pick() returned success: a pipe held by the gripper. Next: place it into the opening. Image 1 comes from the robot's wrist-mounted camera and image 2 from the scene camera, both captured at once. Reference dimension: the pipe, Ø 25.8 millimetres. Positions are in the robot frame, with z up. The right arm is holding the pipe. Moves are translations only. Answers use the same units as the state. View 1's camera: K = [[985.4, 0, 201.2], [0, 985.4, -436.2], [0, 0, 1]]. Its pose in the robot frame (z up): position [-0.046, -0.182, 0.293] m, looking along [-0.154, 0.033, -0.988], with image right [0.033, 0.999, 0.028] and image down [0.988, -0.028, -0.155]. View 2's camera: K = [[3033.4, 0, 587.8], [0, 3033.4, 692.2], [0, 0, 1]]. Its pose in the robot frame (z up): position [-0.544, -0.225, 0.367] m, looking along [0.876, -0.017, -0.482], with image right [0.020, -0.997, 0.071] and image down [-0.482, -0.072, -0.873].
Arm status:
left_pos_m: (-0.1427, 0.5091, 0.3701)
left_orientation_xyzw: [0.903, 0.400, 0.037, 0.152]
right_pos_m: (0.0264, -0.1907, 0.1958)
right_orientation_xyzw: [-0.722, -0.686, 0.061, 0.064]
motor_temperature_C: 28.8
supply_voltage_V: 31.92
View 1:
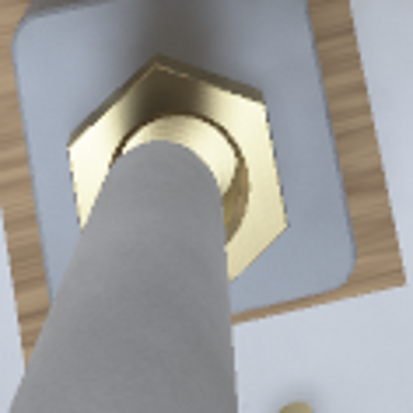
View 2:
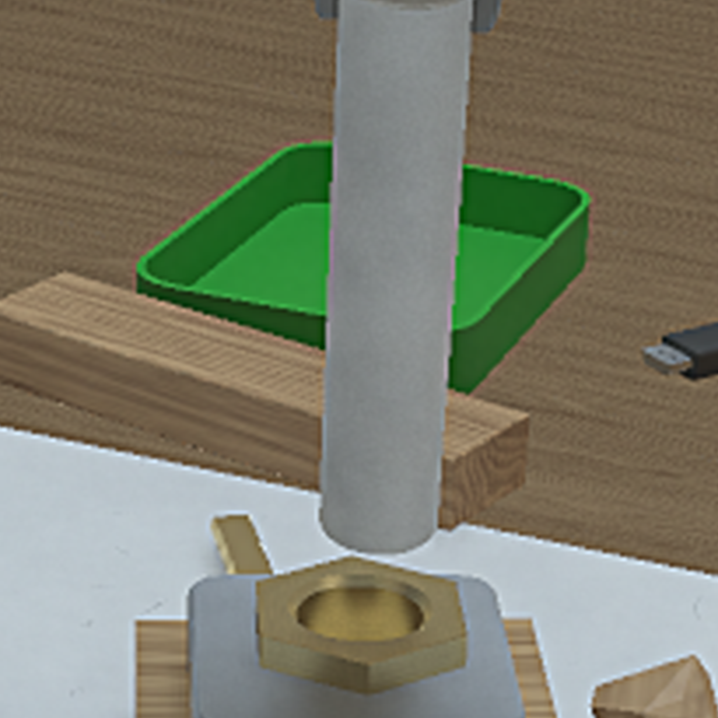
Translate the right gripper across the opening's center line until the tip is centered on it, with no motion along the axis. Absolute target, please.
(0.0327, -0.1871, 0.1958)
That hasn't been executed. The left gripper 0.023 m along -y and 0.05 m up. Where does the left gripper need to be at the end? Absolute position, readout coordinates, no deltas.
(-0.1427, 0.4861, 0.4201)
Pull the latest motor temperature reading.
28.8 C
